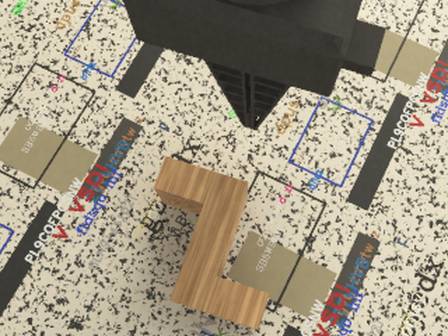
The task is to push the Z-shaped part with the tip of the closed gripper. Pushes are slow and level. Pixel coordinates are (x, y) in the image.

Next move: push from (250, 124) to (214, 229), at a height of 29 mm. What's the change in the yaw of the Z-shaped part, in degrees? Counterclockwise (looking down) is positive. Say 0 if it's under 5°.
0
